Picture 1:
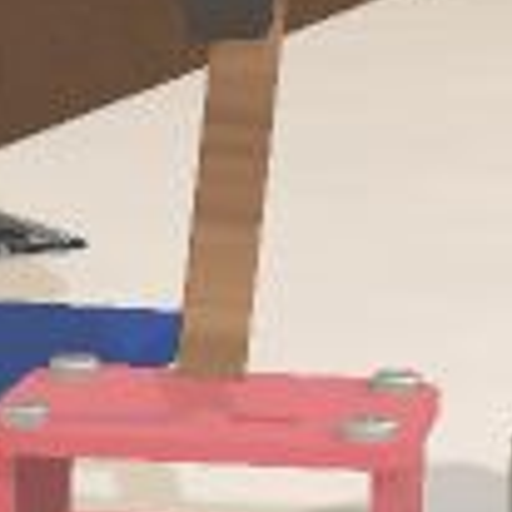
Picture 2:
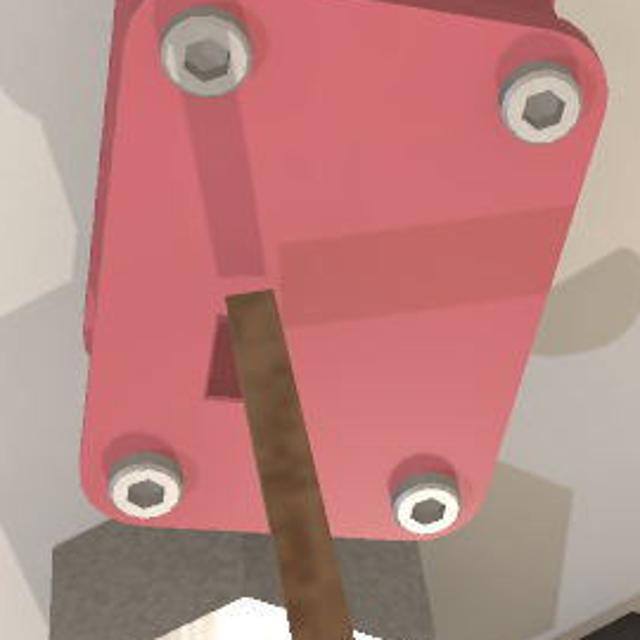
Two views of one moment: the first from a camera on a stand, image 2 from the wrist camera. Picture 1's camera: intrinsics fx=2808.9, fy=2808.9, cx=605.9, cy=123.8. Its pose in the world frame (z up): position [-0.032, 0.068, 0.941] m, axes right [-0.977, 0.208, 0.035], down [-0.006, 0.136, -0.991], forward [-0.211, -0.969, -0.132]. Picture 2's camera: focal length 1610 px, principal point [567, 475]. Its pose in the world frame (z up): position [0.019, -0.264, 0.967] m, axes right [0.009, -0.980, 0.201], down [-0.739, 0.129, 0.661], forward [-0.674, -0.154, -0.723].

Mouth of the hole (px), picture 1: [262, 418]
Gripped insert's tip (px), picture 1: [210, 377]
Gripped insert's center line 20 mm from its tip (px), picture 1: [228, 210]
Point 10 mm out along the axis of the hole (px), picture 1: [263, 336]
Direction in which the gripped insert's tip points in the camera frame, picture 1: [-0.11, 0.99, 0.04]
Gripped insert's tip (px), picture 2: [255, 331]
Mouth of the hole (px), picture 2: [238, 360]
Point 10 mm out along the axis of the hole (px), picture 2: [245, 438]
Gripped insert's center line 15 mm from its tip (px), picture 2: [285, 470]
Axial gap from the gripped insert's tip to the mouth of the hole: 4.6 mm
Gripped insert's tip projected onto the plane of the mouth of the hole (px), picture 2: [251, 296]
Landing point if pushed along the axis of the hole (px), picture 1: [209, 415]
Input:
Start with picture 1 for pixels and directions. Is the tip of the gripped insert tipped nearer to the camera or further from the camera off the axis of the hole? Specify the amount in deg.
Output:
Nearer, 4.5°
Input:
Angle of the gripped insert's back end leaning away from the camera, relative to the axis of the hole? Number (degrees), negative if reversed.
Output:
+4.5
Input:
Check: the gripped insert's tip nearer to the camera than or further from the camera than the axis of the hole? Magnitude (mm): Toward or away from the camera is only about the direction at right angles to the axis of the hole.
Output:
Further, 1.3 mm
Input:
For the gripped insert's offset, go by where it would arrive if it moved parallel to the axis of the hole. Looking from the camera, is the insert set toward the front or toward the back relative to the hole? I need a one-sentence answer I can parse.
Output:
It is set toward the back.
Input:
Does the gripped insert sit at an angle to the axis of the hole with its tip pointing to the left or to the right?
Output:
Left
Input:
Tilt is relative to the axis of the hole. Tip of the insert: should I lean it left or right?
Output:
Right.
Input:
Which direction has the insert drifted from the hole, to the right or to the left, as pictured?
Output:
It has drifted to the left.
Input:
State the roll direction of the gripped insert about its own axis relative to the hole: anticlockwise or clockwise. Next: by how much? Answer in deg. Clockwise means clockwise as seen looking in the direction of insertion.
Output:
Anticlockwise, 15.1°
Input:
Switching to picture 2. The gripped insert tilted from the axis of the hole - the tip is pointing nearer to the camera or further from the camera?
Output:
Nearer
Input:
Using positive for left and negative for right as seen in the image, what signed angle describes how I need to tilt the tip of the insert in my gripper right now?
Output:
-4.3°
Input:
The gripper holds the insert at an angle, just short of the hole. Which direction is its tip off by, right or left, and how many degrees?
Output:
Left, 4.3 degrees
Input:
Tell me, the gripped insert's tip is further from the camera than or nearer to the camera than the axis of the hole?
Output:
Nearer
